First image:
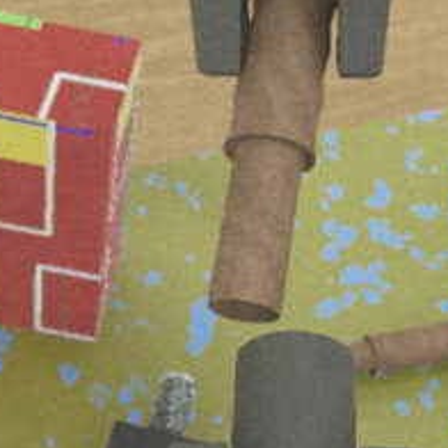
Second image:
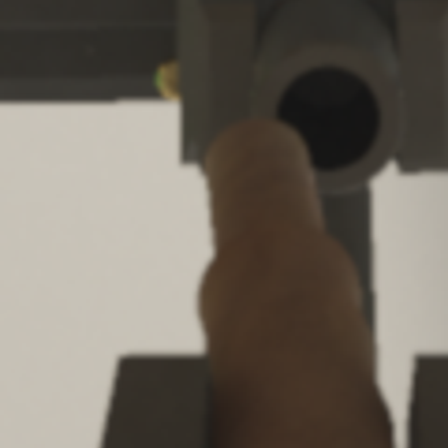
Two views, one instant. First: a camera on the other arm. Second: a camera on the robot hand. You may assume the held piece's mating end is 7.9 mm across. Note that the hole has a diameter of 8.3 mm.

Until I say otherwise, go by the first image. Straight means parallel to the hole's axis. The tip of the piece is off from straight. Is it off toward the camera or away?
away
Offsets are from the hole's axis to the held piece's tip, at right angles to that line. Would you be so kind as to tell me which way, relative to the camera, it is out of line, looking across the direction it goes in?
Toward the camera
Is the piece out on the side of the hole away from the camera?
No
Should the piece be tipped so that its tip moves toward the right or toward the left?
Its tip should move toward the right.
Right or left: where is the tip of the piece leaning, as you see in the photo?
left
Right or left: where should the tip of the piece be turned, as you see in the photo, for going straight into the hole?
right
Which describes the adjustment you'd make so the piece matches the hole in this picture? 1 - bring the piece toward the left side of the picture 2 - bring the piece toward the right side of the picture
2
